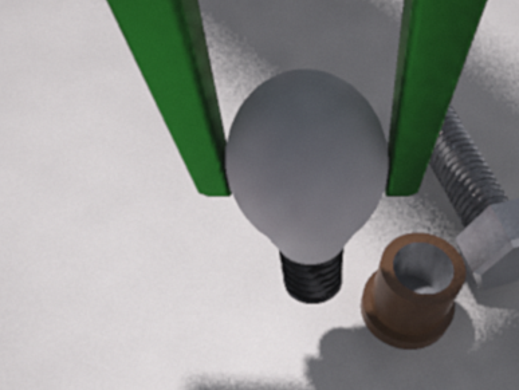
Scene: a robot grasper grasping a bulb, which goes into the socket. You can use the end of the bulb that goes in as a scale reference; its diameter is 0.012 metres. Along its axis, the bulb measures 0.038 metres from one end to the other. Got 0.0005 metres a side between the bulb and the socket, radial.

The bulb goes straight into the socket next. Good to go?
Not yet. Swing the bulb's tail end 5 degrees right and 4 degrees towards the camera, pivoting on its bottom. Shift the bulb 21.2 mm right and 11.5 mm away from the camera. Then slide it straight in.
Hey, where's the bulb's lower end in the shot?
(312, 281)
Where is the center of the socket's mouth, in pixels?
(423, 267)
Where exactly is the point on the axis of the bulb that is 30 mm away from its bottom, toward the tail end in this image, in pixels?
(306, 143)
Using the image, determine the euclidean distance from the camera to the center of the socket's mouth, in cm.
10.2 cm
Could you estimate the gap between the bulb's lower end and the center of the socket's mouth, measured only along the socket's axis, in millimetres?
2.0 mm
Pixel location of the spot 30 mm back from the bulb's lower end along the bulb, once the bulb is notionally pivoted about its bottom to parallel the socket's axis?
(320, 155)
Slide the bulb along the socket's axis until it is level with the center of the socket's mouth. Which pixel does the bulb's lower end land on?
(312, 287)
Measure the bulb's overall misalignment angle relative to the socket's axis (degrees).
6 degrees
